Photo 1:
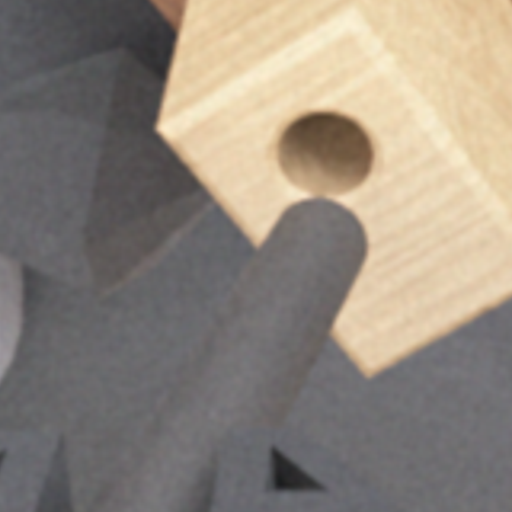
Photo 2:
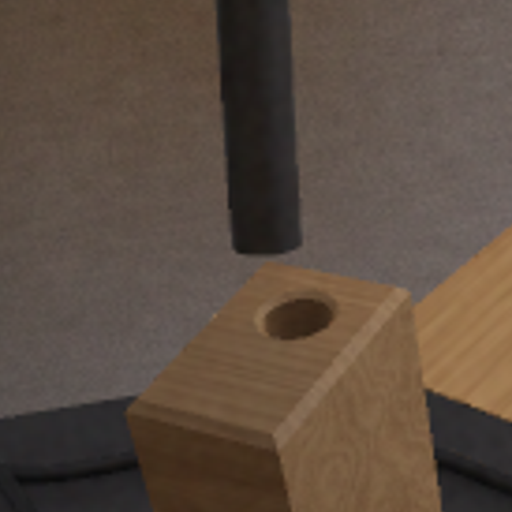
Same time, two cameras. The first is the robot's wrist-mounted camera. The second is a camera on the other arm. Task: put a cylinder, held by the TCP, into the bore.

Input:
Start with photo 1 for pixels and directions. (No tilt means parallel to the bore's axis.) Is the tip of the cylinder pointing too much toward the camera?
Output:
No
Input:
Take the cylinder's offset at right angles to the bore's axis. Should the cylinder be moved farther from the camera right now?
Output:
No
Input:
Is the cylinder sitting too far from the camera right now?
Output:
Yes
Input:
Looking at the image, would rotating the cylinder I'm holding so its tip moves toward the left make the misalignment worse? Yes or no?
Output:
No
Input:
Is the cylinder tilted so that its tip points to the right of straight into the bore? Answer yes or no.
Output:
yes
